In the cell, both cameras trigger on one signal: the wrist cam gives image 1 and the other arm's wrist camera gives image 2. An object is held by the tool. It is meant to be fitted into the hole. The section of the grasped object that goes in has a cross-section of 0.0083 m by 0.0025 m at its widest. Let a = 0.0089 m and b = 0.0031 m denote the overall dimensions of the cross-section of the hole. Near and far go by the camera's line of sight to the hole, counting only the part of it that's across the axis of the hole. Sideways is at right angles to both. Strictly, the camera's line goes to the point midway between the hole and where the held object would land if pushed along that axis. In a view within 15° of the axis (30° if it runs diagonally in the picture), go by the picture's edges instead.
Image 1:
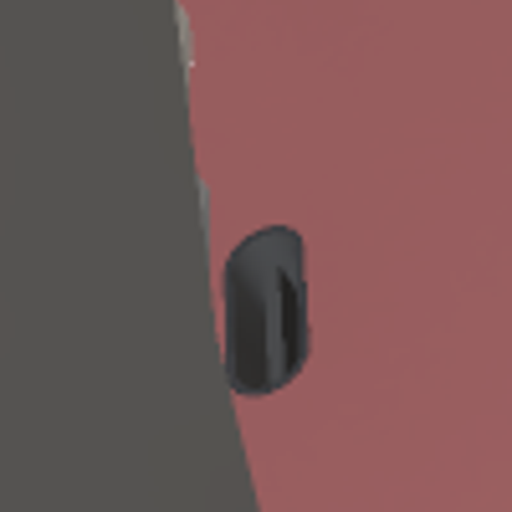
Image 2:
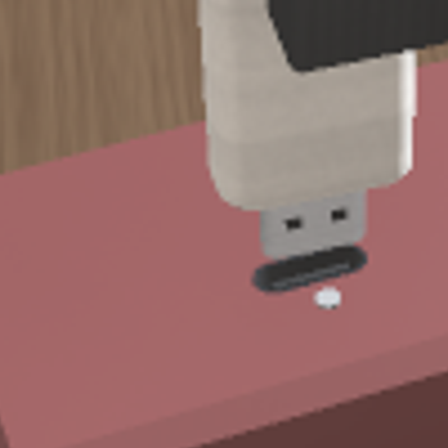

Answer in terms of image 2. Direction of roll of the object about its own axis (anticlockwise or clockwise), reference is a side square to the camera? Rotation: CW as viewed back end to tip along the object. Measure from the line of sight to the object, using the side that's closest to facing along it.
Anticlockwise
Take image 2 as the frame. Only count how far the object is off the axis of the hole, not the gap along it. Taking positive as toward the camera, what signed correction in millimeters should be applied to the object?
-2 mm
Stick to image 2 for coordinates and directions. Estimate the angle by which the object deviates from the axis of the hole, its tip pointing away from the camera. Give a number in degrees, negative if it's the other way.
-1
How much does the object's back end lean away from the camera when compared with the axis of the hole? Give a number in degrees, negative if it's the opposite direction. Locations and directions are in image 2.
1
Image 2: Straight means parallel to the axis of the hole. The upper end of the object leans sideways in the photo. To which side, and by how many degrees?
Right, 2°
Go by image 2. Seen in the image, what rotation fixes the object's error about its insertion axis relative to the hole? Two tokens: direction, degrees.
anticlockwise 3
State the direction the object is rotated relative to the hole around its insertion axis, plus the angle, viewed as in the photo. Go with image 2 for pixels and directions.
clockwise, 3°
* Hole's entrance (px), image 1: [265, 309]
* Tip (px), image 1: [185, 259]
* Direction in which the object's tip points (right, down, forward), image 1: [0.42, 0.76, 0.49]
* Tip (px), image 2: [313, 243]
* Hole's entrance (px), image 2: [309, 268]
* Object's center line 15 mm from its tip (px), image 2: [308, 83]
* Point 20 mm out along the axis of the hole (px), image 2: [295, 62]
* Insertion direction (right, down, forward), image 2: [-0.01, 0.74, 0.67]
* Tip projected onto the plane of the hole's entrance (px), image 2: [315, 282]
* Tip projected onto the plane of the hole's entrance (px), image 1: [227, 321]
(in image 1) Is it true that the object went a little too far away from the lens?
Yes
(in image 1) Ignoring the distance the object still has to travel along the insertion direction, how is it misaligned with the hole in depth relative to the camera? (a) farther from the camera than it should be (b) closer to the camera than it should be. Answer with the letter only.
a
